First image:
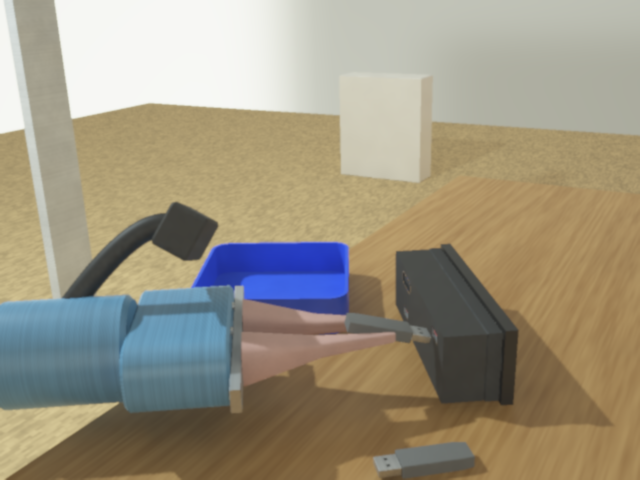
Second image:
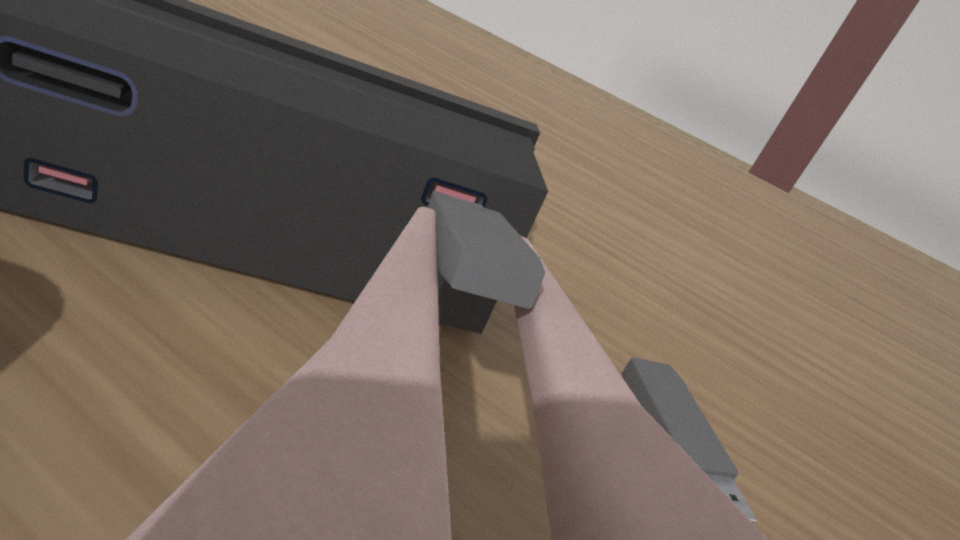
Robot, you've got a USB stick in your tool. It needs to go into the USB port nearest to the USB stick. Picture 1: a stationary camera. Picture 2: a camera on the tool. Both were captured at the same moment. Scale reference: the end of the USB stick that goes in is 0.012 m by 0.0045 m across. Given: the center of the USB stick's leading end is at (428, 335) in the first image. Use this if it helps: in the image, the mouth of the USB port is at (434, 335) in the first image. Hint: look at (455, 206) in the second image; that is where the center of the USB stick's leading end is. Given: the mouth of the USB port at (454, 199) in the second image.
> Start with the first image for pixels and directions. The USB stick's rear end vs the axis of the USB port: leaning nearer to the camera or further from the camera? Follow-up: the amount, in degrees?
nearer, 8°

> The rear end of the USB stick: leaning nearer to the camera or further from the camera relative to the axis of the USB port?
nearer

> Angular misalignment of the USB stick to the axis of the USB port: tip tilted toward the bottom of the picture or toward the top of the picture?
down

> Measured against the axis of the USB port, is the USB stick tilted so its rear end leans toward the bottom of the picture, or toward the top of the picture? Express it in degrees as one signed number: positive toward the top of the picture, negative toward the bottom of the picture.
13

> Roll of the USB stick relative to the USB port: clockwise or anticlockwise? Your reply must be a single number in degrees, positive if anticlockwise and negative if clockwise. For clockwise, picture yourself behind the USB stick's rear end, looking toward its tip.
0
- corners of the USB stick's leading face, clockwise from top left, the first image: (426, 328), (431, 337), (429, 343), (424, 334)
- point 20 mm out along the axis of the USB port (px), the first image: (401, 337)
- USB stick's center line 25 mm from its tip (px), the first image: (388, 329)
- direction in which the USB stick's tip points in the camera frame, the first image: [0.97, 0.18, 0.17]
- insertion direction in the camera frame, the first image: [1.00, -0.06, 0.08]
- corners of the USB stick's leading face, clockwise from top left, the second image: (432, 189), (482, 205), (476, 223), (426, 208)
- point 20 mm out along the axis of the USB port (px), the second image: (457, 241)
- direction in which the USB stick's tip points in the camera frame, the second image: [-0.16, -0.31, 0.94]
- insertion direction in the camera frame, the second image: [-0.06, -0.53, 0.85]
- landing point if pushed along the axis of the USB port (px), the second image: (454, 199)
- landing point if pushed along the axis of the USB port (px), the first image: (434, 335)
